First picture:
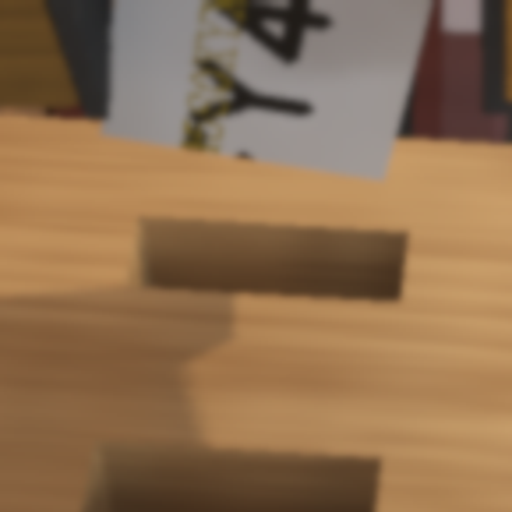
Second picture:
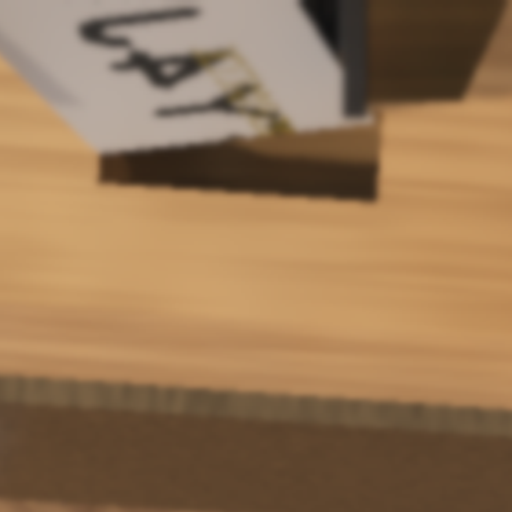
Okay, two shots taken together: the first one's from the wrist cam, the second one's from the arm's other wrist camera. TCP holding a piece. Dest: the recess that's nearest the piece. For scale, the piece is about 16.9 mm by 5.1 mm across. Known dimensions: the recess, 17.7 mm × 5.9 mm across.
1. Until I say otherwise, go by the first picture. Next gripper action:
Swing the piece's back end 13° left and 3° away from the camera, pivoting on its tip. Turn it 5° clockwise, as seen from its back end. Shift the piece 0.9 mm towards the camera. Then slide it straight in.
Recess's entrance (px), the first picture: (267, 258)
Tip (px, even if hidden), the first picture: (244, 135)
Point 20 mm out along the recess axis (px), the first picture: (233, 13)
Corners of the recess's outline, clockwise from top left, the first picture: (138, 215), (409, 231), (400, 302), (124, 286)
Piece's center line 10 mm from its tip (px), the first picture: (267, 8)
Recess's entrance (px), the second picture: (240, 147)
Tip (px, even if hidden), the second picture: (238, 100)
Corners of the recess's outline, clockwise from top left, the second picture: (104, 92), (383, 110), (377, 203), (97, 184)
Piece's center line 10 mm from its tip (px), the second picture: (182, 30)
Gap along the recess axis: 9.9 mm
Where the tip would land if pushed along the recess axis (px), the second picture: (248, 160)
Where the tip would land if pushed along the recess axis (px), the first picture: (260, 248)
